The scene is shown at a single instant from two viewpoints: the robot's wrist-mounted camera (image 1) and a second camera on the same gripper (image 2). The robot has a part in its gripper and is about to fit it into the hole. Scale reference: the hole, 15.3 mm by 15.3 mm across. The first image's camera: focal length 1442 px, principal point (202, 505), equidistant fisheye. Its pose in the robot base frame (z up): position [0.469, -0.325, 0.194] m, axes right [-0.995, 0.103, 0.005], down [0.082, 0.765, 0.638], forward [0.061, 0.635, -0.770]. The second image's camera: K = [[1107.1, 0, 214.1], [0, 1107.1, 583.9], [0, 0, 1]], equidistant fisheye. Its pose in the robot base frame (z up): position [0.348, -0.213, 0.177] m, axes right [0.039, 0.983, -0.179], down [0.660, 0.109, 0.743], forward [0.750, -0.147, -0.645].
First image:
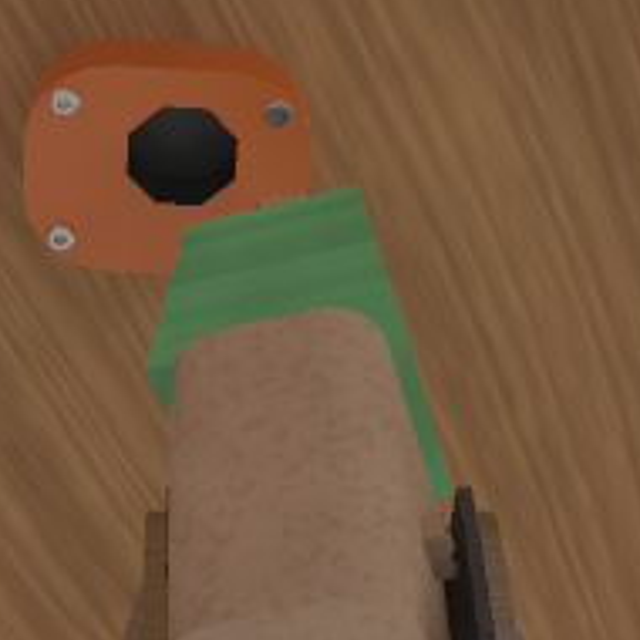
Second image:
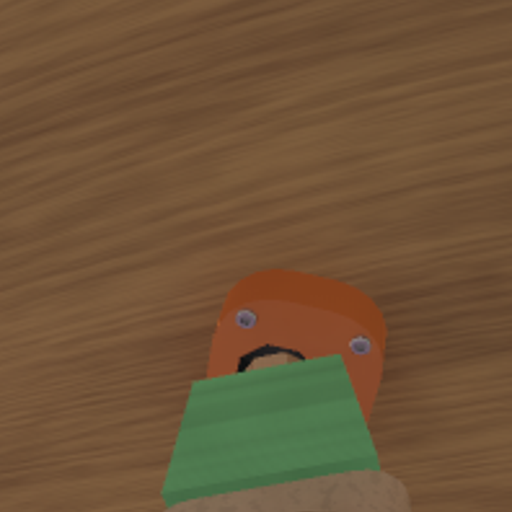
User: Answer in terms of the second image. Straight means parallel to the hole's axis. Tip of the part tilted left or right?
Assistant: Left
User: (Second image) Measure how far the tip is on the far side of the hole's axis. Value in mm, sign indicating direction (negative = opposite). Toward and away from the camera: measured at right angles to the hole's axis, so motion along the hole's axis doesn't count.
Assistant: -14.6
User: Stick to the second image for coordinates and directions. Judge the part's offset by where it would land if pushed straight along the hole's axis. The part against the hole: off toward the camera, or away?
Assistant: toward the camera
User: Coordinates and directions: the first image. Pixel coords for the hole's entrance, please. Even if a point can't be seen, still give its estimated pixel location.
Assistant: (182, 156)
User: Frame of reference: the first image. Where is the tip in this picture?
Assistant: (293, 232)
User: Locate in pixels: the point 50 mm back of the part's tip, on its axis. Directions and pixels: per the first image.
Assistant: (313, 533)
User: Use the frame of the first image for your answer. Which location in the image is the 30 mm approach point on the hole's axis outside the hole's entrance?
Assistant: (180, 263)
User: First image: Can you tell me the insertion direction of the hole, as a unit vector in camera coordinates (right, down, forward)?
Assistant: [-0.01, -0.64, 0.77]
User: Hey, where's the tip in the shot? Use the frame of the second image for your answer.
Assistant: (278, 383)
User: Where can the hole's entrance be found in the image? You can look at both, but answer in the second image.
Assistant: (276, 378)
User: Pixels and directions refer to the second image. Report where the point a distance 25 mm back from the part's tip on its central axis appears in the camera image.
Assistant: (284, 487)
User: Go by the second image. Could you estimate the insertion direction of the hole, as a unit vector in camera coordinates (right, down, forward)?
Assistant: [0.18, -0.74, 0.64]
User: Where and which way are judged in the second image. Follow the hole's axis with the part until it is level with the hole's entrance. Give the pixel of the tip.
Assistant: (292, 319)
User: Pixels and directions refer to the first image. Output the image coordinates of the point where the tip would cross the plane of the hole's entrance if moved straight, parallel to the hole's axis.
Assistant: (285, 167)
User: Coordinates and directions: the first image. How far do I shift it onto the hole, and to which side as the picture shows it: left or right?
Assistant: 14.4 mm to the left
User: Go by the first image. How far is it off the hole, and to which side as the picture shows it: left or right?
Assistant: 14.4 mm to the right
